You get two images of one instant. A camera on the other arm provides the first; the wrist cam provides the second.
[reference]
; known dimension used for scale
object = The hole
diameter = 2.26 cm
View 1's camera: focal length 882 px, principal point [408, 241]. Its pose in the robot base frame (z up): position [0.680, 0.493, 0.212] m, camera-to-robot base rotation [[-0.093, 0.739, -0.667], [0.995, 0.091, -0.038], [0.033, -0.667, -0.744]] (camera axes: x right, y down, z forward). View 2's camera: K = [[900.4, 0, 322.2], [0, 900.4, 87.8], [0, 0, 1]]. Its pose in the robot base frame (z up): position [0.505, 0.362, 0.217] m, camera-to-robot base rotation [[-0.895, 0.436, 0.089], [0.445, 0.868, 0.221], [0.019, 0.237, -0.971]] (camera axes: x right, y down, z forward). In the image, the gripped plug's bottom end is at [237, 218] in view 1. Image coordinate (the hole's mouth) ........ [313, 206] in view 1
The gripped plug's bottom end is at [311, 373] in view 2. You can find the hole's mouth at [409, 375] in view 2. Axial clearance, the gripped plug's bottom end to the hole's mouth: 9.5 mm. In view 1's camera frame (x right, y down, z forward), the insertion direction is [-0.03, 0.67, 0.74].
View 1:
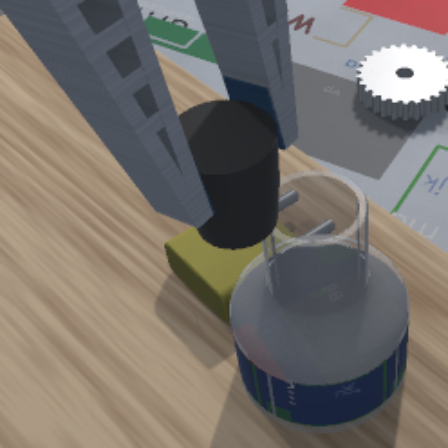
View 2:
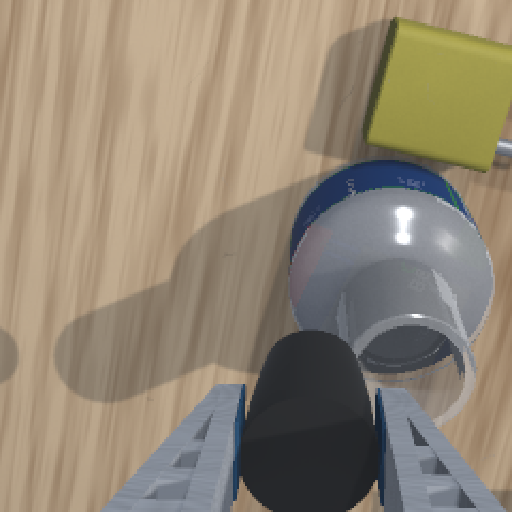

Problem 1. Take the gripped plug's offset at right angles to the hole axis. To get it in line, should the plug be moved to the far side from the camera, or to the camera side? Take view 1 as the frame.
To the far side from the camera, 10.5 mm.
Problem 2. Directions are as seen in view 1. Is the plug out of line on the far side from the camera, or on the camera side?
On the camera side, 10.5 mm.
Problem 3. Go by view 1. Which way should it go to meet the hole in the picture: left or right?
Right
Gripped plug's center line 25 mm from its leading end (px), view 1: [221, 138]
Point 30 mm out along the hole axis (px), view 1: [307, 113]
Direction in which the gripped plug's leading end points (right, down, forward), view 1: [-0.02, 0.65, 0.76]
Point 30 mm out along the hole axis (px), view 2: [429, 472]
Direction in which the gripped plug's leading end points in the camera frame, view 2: [0.00, -0.24, 0.97]
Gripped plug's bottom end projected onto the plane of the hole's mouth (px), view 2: [311, 347]
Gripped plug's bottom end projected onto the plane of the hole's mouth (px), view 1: [241, 246]
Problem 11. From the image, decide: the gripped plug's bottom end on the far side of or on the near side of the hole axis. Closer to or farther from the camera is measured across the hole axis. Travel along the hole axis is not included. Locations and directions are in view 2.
Near side
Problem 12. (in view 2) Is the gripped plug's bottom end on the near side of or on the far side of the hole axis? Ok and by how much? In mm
Near side, 8.7 mm
